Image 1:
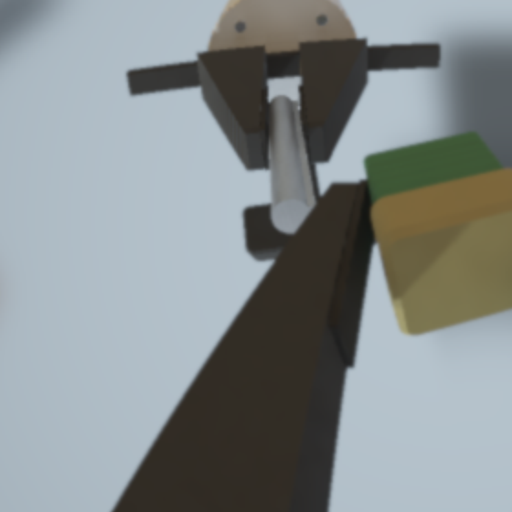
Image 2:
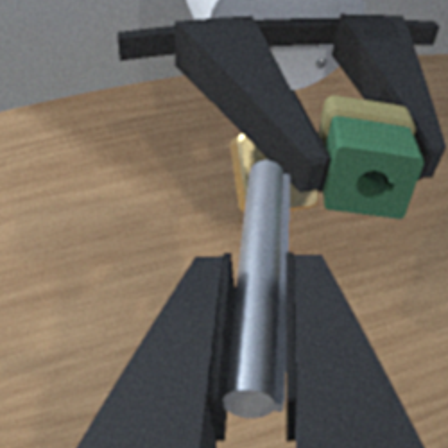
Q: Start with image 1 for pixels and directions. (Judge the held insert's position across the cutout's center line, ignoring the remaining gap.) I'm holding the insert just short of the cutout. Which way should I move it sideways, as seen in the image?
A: Right.
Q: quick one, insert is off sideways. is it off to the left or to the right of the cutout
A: to the left
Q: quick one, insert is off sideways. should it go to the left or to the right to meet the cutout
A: to the right
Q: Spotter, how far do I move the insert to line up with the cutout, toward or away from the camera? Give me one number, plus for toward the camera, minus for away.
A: +3 mm
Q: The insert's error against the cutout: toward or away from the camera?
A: Away
